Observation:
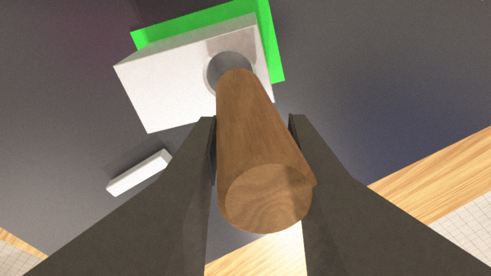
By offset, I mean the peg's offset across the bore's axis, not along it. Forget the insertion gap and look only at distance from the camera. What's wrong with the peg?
Too far from the camera.
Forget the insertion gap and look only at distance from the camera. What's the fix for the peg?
Move it toward the camera.
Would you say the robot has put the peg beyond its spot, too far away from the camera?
Yes
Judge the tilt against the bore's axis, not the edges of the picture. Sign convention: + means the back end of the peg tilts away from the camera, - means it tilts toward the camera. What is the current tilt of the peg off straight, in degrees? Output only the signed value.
-5
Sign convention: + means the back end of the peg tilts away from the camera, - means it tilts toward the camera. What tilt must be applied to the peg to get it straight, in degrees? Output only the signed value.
+5
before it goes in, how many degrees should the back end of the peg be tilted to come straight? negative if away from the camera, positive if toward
-5°
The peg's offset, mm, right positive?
6.8 mm
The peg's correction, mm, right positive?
-6.8 mm
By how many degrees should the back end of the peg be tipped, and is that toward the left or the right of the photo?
6°, toward the left.
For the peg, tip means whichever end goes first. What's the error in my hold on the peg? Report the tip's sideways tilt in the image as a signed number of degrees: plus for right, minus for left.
-6°
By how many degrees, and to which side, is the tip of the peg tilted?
6° to the left
